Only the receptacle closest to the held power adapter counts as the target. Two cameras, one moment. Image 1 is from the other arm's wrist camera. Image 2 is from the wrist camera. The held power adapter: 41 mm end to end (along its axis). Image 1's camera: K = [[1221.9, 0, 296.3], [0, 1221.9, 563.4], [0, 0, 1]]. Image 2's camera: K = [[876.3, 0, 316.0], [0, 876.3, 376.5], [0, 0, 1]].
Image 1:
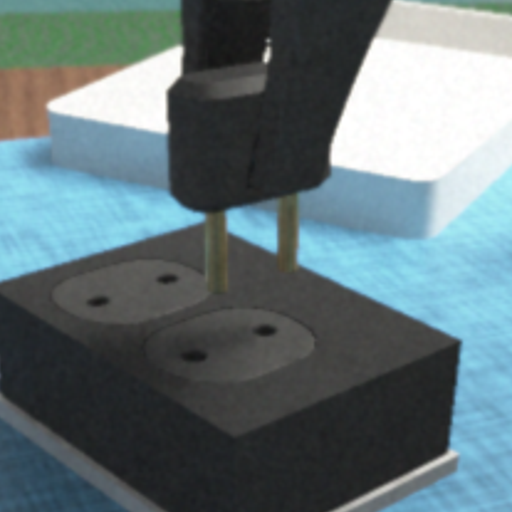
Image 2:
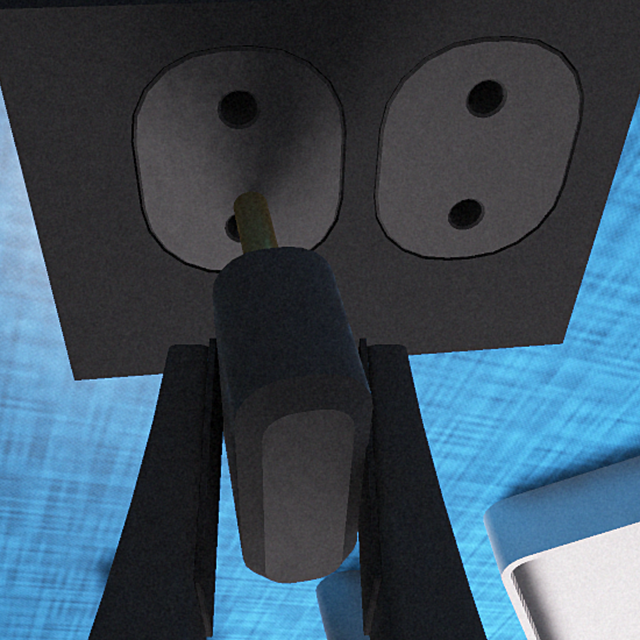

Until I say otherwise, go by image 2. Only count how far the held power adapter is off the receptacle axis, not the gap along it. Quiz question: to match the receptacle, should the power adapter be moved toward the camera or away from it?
Toward it
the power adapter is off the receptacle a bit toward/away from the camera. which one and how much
away, 6 mm
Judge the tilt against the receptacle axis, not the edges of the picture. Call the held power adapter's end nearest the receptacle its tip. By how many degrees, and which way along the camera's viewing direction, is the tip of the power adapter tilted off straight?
2° toward the camera
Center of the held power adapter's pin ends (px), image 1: (253, 280)
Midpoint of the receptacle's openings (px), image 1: (229, 342)
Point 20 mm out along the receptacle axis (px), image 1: (229, 250)
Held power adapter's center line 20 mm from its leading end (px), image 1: (252, 181)
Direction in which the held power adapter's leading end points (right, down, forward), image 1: [-0.01, 0.84, 0.54]
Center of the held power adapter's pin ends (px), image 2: (251, 260)
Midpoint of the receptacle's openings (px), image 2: (241, 171)
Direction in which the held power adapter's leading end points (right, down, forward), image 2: [-0.19, -0.73, 0.66]
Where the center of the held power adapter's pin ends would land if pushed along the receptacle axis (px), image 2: (245, 210)
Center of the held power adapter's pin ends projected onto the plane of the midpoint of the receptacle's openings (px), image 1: (252, 333)
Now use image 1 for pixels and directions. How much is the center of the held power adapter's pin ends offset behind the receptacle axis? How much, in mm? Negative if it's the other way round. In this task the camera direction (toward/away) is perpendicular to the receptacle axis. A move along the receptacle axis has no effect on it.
+4
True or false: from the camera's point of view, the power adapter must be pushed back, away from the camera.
False
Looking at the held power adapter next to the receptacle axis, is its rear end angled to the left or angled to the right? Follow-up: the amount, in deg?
1° left
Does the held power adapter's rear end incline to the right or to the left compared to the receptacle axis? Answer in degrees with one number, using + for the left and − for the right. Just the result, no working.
+1
